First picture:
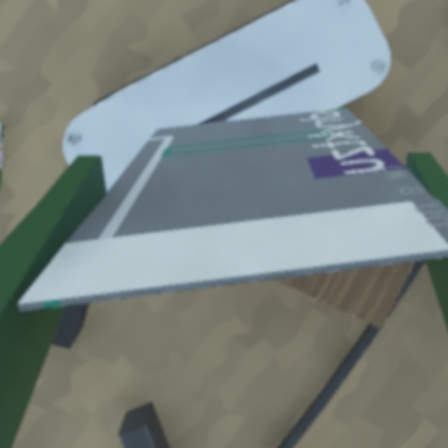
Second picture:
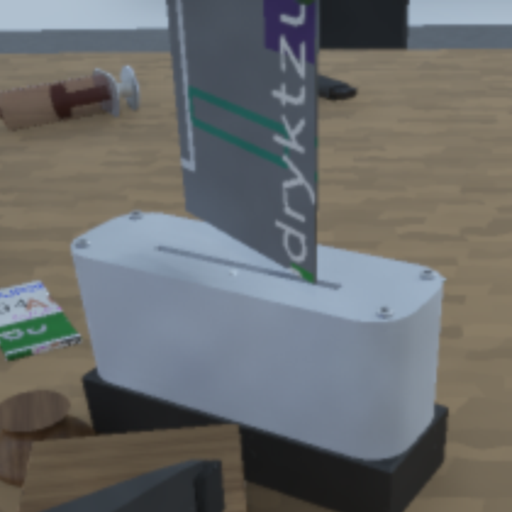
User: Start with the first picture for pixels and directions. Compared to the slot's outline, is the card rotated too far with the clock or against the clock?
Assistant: with

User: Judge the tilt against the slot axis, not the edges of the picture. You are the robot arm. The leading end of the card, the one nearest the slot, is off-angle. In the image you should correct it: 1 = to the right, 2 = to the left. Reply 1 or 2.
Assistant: 1

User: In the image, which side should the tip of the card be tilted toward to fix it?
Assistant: Right

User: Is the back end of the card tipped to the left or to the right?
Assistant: right

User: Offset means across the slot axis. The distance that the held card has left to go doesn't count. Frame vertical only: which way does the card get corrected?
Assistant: Toward the top

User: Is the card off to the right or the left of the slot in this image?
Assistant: The right

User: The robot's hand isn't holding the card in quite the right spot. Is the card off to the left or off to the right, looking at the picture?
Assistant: It's off to the right.

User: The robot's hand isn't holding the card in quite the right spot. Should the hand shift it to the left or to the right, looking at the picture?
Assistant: It should shift it to the left.

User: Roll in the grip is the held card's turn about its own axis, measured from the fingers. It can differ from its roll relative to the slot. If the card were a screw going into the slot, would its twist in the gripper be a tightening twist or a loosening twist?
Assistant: It would be a loosening twist of 5 degrees.

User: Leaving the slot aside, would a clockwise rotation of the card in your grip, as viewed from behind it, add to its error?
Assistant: No
